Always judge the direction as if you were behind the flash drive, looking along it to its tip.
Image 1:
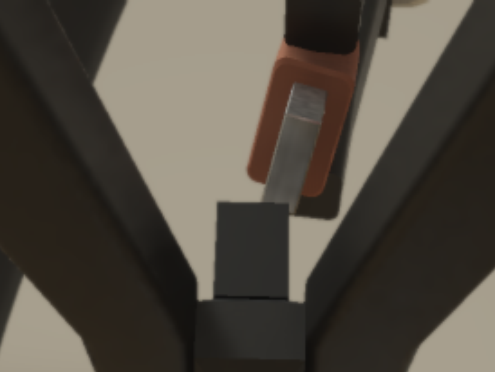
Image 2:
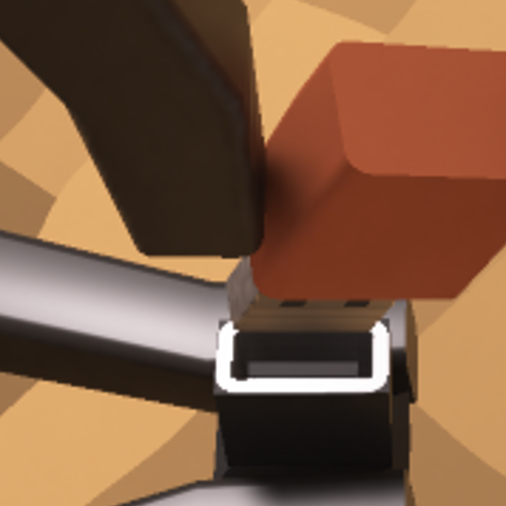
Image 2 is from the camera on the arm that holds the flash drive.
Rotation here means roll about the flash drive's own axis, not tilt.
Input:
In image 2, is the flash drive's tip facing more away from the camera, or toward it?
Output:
Away

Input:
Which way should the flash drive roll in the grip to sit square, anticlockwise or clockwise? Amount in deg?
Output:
Clockwise, 10°

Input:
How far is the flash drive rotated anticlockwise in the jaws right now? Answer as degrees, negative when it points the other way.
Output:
10
